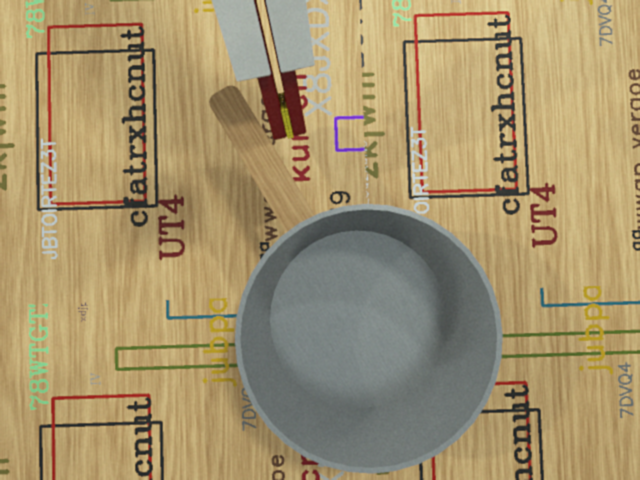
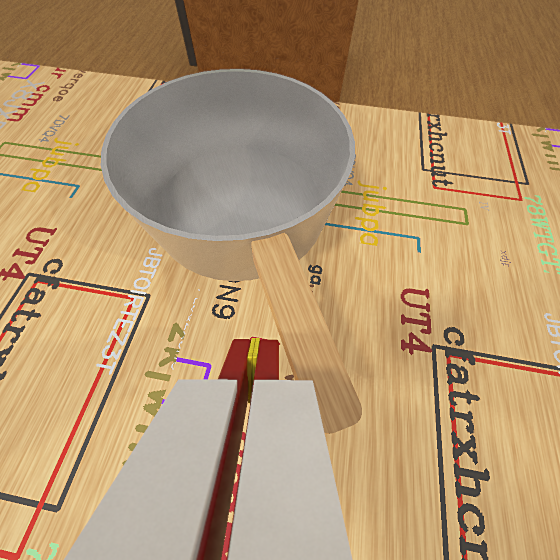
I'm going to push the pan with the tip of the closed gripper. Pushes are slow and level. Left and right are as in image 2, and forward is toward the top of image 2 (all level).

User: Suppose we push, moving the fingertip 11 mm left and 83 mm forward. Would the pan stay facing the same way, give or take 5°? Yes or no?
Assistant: Yes

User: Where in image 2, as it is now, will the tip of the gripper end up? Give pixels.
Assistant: (242, 224)

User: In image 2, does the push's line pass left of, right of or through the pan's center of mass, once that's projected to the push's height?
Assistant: Through it

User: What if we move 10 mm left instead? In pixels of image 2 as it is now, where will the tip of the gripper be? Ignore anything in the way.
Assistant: (235, 358)

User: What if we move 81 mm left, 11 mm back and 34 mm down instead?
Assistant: (116, 391)
